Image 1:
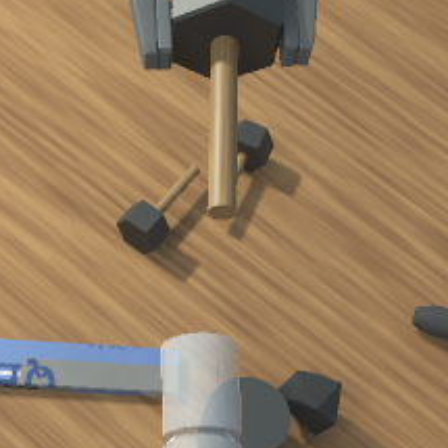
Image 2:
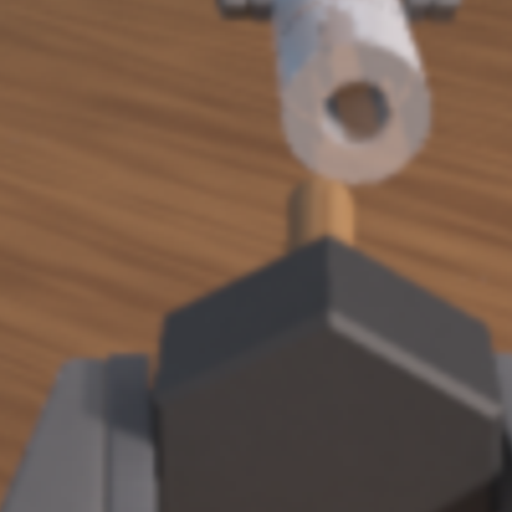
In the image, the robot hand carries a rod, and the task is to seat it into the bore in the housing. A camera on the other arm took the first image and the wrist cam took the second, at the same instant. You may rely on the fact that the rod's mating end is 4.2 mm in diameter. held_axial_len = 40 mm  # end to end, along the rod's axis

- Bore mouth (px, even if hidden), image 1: (199, 347)
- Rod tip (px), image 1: (222, 212)
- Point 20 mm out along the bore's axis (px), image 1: (197, 217)
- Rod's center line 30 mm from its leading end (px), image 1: (224, 39)
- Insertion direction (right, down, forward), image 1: [0.00, 0.96, -0.28]
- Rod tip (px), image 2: (319, 207)
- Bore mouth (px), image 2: (356, 113)
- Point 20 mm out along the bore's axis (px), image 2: (376, 204)
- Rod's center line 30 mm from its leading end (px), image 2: (322, 409)
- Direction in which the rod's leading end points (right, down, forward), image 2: [0.09, -0.35, 0.93]
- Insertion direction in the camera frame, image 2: [0.05, -0.33, 0.94]
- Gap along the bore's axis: 21 mm
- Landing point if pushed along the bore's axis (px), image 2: (305, 112)
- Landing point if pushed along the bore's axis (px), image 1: (226, 347)
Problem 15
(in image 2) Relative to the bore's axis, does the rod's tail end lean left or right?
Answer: Left
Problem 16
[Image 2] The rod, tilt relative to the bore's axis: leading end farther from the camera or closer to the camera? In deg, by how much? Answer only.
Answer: Closer, 1°
